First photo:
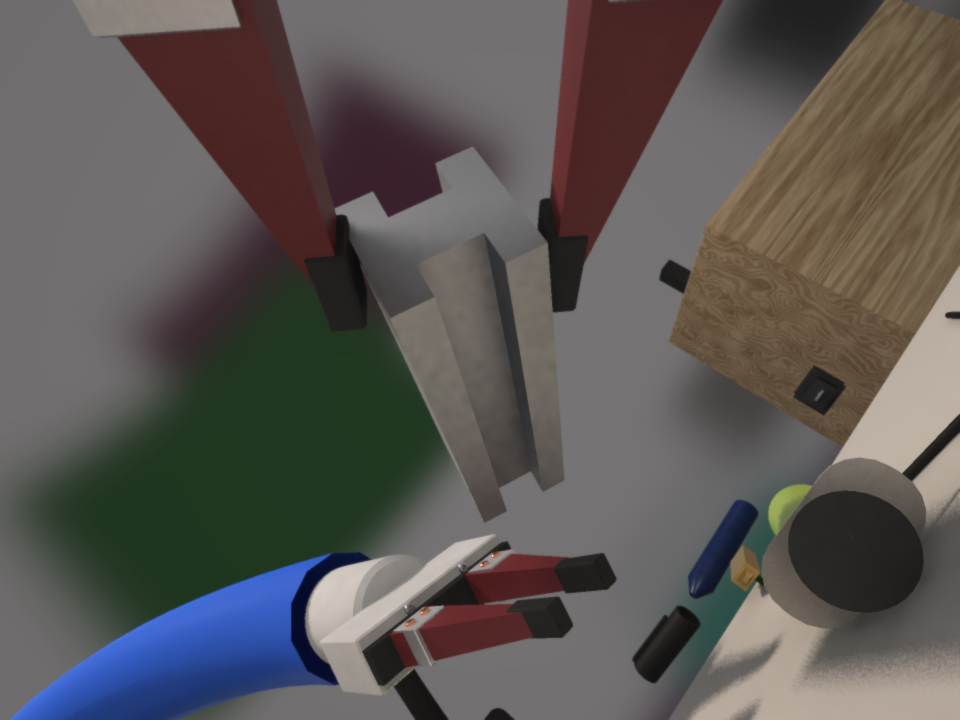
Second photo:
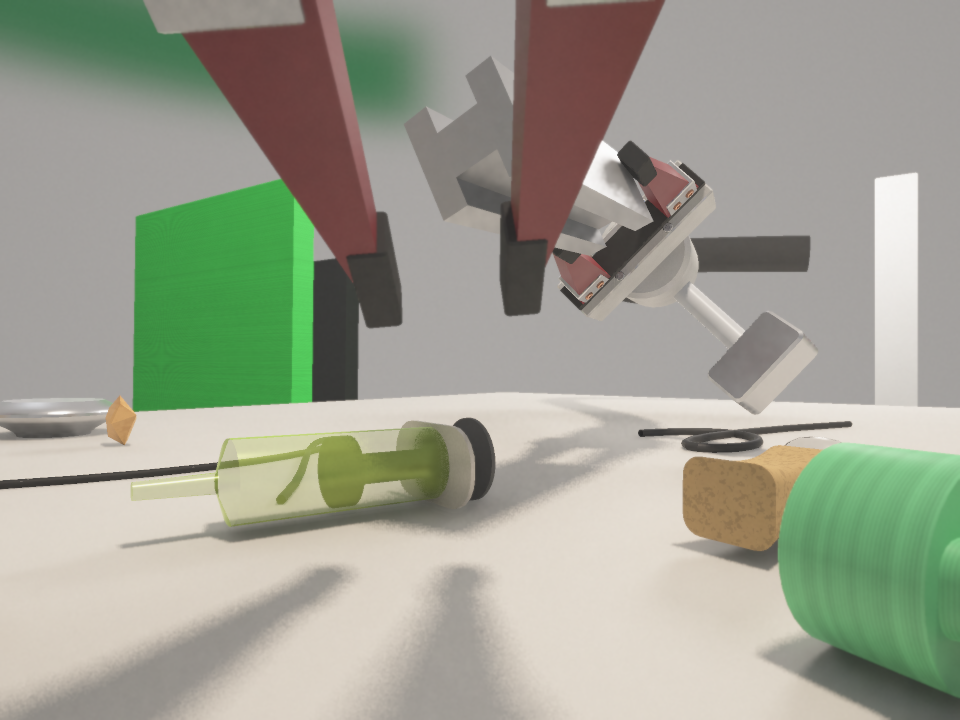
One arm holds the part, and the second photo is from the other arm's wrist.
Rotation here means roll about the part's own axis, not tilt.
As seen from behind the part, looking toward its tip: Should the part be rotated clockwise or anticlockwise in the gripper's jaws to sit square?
Clockwise
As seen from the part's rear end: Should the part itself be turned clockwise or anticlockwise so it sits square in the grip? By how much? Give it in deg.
20.7° clockwise
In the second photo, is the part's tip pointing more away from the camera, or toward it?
Toward
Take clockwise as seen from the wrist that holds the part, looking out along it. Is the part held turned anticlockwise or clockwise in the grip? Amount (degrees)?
20.7° anticlockwise
